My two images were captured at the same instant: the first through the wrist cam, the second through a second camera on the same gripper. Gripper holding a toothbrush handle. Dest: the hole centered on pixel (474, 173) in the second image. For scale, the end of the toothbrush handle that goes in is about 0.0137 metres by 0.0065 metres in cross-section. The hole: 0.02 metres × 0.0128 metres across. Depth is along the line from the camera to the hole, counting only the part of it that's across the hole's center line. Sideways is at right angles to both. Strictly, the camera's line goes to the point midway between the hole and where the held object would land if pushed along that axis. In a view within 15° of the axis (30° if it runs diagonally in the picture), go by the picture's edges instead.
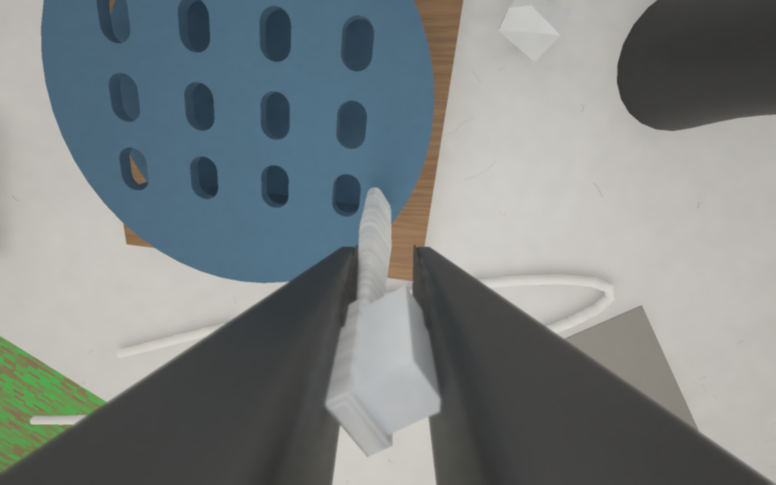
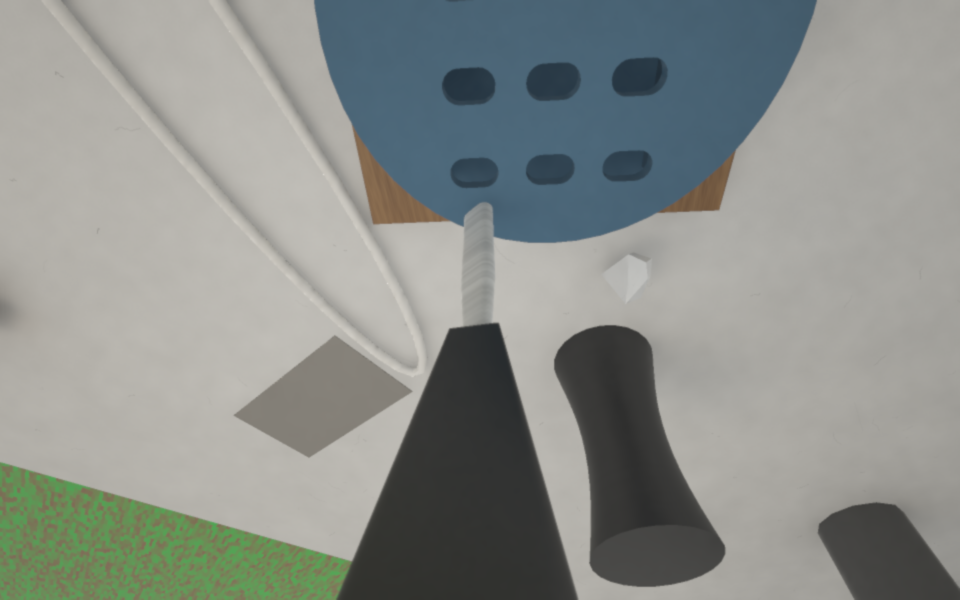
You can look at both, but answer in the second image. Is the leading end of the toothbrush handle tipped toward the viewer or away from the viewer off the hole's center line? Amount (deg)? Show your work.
If it were straight, the toothbrush handle would be seen about 26° from end-on
It's seen about 29° from end-on
Its tail end leans 29 - 26 = 3° away from the viewer, so its leading end points toward the viewer
So: toward, 3°

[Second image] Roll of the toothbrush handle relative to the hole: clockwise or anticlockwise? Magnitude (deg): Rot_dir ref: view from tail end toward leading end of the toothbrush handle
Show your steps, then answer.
Across its leading end, its midline runs from [471, 215] to [485, 204]
Matched to the hole, that would run from [468, 210] to [487, 209]
So it's rolled about 37° anticlockwise
So: anticlockwise, 37°

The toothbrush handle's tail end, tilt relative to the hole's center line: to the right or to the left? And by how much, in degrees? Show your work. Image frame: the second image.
Leading end at [478, 209]
50 mm back along its center line: [477, 281]
If it were straight, that would be at [474, 273]
The difference has a component of 3.7 px to the right
At about 2.9 px/mm, that's 3.7 / 2.9 = 1.3 mm
Its tail end leans asin(1.3 / 50) = 1° that way, so its leading end points to the left
So: right, 1°

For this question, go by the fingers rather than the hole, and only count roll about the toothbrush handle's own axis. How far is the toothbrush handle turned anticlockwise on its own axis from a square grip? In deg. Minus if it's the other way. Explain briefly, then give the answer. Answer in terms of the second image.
Across its leading end, its midline runs from [471, 215] to [485, 204]
Square in the fingers, that would run from [468, 211] to [487, 208]
So it's rolled about 31° anticlockwise
So: 31

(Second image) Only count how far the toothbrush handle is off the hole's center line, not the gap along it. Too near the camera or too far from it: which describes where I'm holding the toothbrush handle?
Too far from it.

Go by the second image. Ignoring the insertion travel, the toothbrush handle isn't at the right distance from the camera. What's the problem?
It's too far from the camera.

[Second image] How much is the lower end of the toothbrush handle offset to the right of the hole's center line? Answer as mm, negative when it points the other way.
2.7

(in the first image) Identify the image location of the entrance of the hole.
[346, 195]

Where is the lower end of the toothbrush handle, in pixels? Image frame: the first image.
[379, 199]

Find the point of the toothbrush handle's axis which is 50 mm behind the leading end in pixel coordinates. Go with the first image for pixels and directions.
[375, 235]

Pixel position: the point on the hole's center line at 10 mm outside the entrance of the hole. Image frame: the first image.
[342, 201]

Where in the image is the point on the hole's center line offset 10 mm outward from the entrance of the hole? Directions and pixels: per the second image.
[473, 182]

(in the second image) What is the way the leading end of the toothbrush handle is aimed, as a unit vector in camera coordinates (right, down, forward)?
[0.00, -0.64, 0.76]

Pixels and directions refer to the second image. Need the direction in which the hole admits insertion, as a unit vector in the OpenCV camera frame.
[0.02, -0.60, 0.80]

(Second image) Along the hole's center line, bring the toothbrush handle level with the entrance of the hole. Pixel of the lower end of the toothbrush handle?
[478, 207]

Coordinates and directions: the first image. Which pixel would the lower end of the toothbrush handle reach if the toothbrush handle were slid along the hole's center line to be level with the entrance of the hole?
[379, 198]
